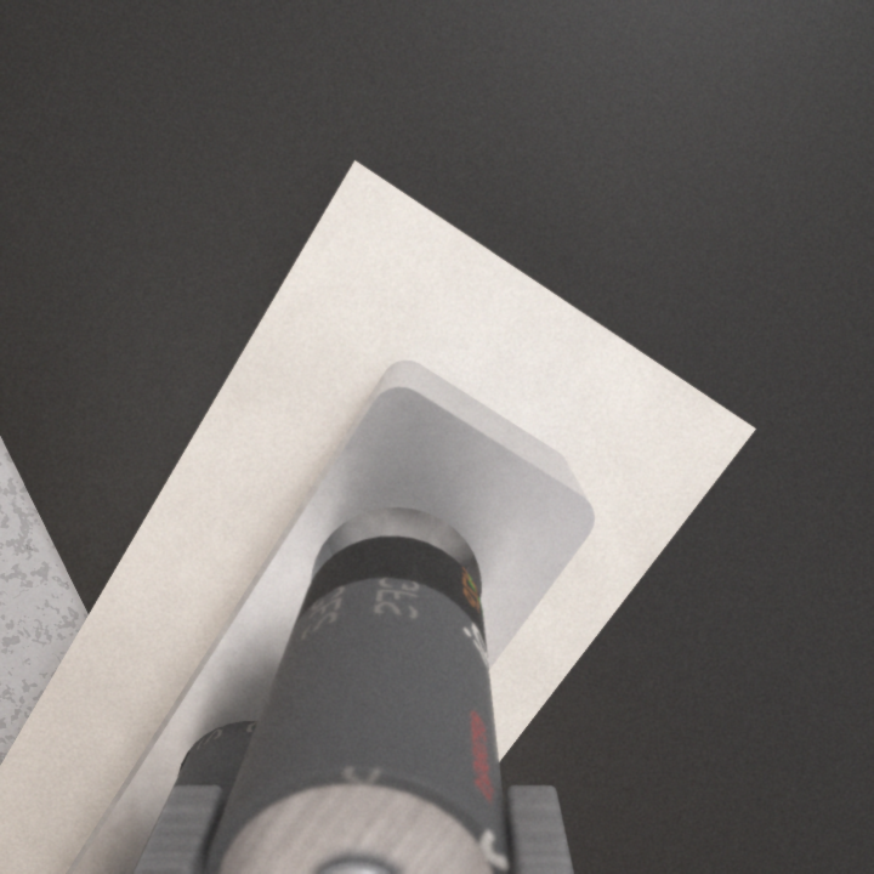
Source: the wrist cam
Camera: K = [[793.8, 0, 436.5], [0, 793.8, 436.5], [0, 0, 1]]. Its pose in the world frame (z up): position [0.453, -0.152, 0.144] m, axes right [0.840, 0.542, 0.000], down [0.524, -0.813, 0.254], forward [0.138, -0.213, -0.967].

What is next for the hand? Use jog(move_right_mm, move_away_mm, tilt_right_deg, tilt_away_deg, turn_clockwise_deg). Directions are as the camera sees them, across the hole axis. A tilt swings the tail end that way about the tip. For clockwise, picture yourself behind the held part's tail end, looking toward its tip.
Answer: jog(0.0, 0.0, 0, 0, 0)
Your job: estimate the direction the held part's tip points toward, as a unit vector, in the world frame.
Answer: [0.01, 0.00, -1.00]
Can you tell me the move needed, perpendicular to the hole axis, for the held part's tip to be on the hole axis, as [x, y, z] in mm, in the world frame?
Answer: [0.0, 0.0, 0.0]
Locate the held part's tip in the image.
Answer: (393, 618)
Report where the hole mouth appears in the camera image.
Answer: (396, 588)
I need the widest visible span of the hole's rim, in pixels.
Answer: 171 px
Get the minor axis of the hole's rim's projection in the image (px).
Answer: 156 px
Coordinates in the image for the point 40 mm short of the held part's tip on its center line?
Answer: (367, 818)
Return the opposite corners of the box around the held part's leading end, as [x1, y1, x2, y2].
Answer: [303, 535, 482, 698]
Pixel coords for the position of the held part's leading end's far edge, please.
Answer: (384, 697)
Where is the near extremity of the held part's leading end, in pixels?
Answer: (402, 535)
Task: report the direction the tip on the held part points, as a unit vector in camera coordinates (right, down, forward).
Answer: [0.01, -0.25, 0.97]
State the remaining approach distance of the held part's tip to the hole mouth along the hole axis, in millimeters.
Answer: 10.2 mm
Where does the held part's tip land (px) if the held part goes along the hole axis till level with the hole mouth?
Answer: (396, 587)
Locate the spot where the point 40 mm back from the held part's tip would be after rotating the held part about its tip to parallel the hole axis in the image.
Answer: (370, 818)
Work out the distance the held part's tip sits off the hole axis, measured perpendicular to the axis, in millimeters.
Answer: 0.0 mm
